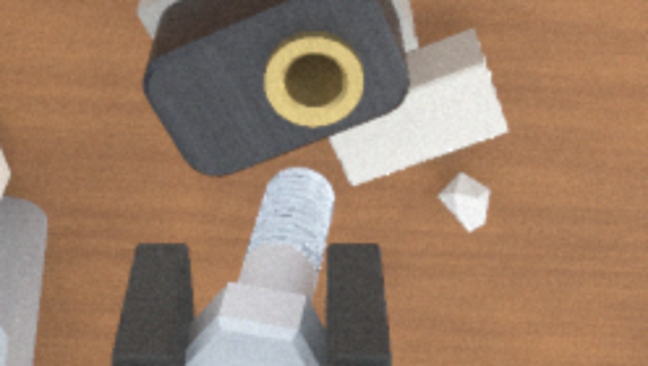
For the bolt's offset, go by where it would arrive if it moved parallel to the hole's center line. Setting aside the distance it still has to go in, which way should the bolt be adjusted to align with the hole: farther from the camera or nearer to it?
Farther

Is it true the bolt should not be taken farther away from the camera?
No

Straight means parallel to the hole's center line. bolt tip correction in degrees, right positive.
-8

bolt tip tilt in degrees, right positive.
8

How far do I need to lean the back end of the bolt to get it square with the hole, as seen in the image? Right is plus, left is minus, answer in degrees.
8°

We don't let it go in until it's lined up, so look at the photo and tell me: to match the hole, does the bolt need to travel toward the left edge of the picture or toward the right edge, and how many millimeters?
Toward the right edge, 2 mm

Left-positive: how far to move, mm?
-2 mm
